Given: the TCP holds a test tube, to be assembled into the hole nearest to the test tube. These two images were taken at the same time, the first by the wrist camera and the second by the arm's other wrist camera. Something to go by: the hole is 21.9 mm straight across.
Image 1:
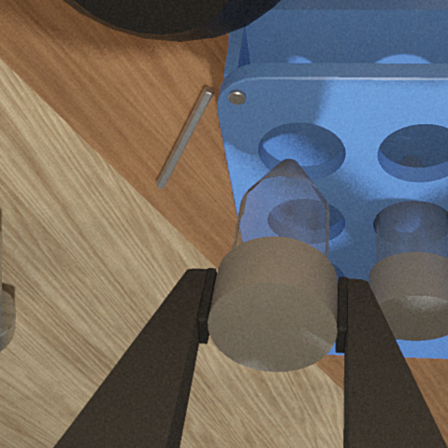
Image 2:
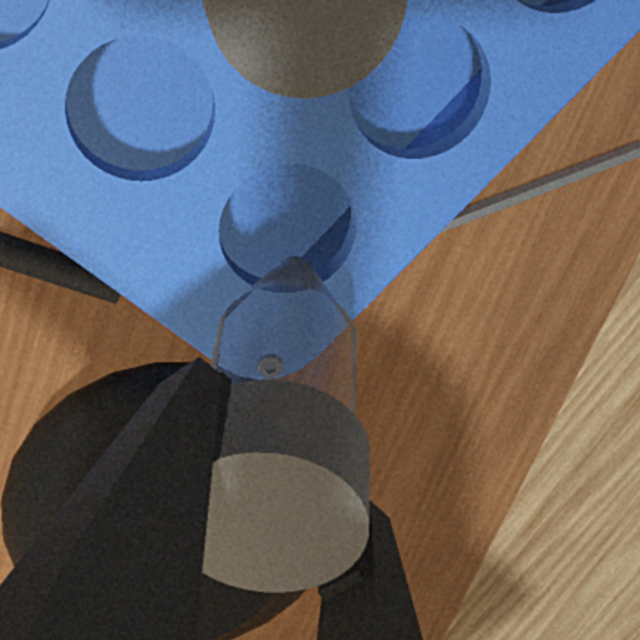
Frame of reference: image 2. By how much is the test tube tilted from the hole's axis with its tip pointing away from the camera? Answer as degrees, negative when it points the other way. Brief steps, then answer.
Tip at (294, 269)
50 mm back along its center line: (269, 505)
If it were straight, that would be at (354, 444)
The difference has a component of 39.3 px away from the camera
At about 6.88 px/mm, that's 39.3 / 6.88 = 5.7 mm
Its back end leans asin(5.7 / 50) = 7° that way, so its tip points towards the camera
Answer: -7
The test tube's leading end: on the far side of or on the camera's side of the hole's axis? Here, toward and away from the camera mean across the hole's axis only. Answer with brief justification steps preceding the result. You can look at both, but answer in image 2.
Image 2: tip at (294, 269), hole at (288, 230)
Image 1: tip at (289, 167), hole at (301, 152)
Let g be the gap along the axis, d the offset away from image 2's camera, and s the offset to the right in image 2
s ≈ -1.0 mm
In image 2 it looks 6.0 mm out along the axis: 0.4 g + 0.92 d + 0.01 s = 6.0
In image 1 it looks 3.6 mm out along the axis: 0.76 g - 0.27 d + 0.6 s = 3.6
Solving: g = 6.8 mm, d = 3.6 mm
Answer: far side
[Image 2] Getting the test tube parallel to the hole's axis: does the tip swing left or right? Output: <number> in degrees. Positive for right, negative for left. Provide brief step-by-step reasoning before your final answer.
Tip at (294, 269)
50 mm back along its center line: (269, 505)
If it were straight, that would be at (354, 444)
The difference has a component of 101.8 px left
At about 8.4 px/mm, that's 101.8 / 8.4 = 12.1 mm
Its back end leans asin(12.1 / 50) = 14° that way, so its tip points right
Answer: -14
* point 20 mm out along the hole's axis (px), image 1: (296, 217)
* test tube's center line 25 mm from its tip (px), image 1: (282, 232)
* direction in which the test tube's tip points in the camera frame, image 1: [0.05, -0.63, 0.78]
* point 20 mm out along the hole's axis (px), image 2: (306, 283)
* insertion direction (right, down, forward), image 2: [-0.15, -0.47, 0.87]
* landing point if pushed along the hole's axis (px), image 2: (288, 251)
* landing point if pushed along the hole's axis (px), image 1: (291, 145)
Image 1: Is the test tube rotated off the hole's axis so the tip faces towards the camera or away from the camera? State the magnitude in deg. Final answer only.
16 degrees away
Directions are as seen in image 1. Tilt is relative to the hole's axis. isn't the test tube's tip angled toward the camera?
no
